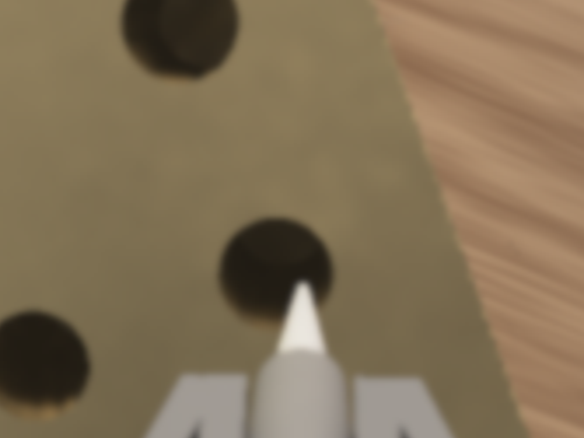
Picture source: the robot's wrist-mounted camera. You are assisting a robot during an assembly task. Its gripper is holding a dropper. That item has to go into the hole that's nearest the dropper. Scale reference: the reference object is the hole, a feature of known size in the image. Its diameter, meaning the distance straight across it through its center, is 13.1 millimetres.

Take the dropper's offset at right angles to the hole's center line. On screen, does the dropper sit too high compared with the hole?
No

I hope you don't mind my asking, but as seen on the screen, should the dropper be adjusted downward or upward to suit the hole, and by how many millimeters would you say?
Upward, 1.6 mm

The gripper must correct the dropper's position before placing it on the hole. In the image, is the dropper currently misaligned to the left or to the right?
To the right

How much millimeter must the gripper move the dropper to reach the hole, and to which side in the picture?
3.1 mm to the left

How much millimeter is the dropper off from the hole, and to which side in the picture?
3.1 mm to the right
